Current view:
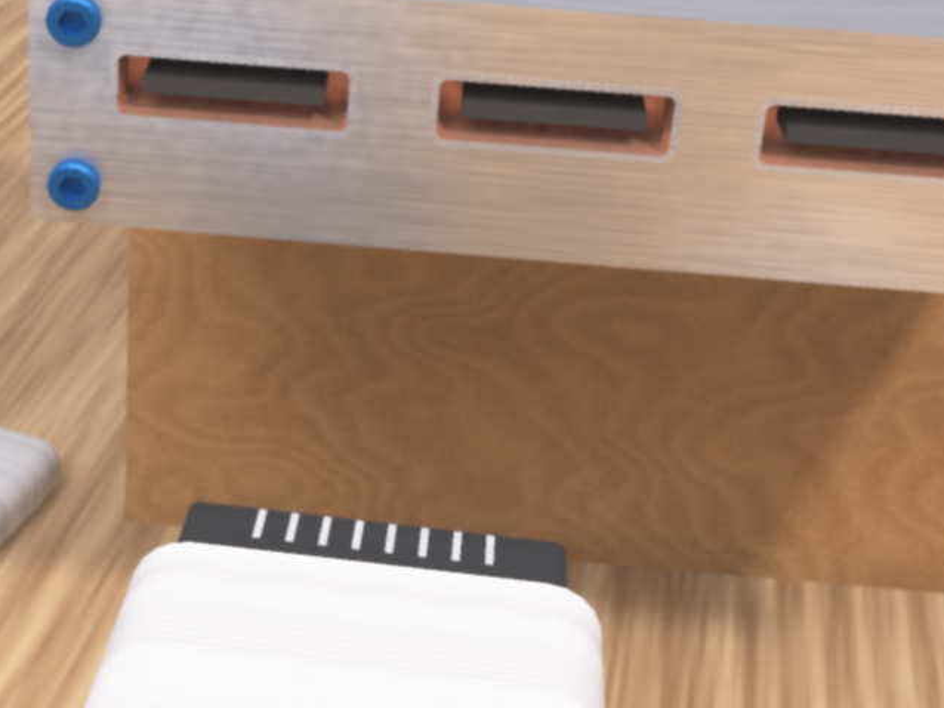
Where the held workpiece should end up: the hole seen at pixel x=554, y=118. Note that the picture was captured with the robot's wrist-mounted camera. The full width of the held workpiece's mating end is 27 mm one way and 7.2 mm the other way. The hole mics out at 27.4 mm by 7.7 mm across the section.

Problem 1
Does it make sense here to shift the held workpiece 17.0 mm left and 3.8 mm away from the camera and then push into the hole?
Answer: No. That move goes the wrong way. Swing the held workpiece's tail end 2 degrees right and 3 degrees away from the camera, pivoting on its leading end. Shift the held workpiece 17.0 mm right and 3.8 mm away from the camera. Then slide it straight in.
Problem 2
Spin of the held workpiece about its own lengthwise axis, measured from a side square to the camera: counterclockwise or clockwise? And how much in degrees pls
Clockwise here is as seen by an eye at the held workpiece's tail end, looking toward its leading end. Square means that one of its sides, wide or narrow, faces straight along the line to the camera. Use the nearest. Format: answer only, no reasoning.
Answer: counterclockwise, 4 degrees
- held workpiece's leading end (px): (373, 562)
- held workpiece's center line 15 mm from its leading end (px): (352, 694)
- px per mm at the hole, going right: 8.6
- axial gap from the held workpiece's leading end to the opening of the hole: 90.4 mm
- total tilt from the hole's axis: 4 degrees
